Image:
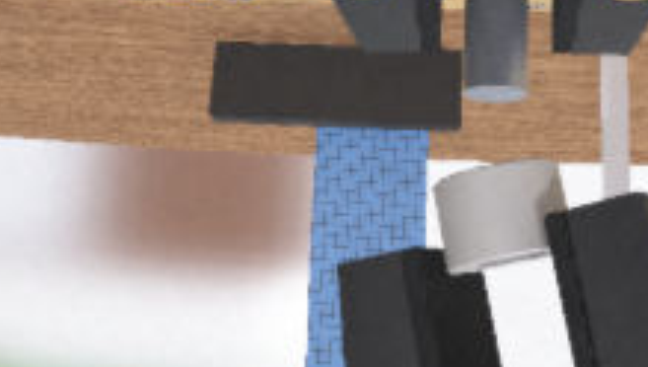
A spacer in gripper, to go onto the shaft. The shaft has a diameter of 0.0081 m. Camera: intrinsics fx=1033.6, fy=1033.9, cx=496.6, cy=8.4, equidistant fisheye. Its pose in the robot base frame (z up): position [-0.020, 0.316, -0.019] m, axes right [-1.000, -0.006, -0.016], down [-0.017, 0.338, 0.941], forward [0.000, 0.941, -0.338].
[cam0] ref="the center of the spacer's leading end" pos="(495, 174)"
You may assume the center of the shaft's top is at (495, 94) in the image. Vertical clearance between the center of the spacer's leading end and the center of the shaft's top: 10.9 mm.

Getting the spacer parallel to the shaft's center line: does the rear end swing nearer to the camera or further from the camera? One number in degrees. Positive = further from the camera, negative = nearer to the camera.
0

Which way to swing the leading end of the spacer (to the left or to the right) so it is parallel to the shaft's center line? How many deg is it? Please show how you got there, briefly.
Leading end at (495, 174)
10 mm back along its center line: (511, 256)
If it were straight, that would be at (493, 258)
The difference has a component of 17.7 px to the right
At about 8.58 px/mm, that's 17.7 / 8.58 = 2.1 mm
Its rear end leans asin(2.1 / 10) = 12° that way, so its leading end points to the left
Answer: 12° right

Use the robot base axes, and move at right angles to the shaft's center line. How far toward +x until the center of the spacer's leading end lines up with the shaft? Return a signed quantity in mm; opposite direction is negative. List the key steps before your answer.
Move to the right ≈ -0.2 mm, along [-1.00, 0.00, 0.00]
Move further from the camera ≈ 3.7 mm, along [0.00, 1.00, 0.00]
x: -0.2 × -1.0 + 3.7 × 0.0 = 0.2 mm
Answer: +0.2

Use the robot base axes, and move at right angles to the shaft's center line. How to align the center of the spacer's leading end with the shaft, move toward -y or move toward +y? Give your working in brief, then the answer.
Move to the right ≈ -0.2 mm, along [-1.00, 0.00, 0.00]
Move further from the camera ≈ 3.7 mm, along [0.00, 1.00, 0.00]
y: -0.2 × 0.0 + 3.7 × 1.0 = 3.7 mm
Answer: +y

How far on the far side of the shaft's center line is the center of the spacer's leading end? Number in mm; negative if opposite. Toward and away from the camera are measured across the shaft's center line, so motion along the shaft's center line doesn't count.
-3.7

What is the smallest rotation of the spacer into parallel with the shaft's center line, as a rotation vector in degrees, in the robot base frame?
[0, 12, 0]

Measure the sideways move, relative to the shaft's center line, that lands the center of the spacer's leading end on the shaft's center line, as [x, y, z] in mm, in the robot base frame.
[0.1, 3.7, 0.0]

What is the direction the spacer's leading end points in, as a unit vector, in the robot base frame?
[0.21, 0.00, -0.98]
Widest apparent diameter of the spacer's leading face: 128 px
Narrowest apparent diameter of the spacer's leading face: 22 px
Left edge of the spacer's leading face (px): (431, 186)
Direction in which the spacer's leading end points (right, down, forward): [-0.19, -0.93, 0.33]
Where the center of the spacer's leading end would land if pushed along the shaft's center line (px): (496, 86)
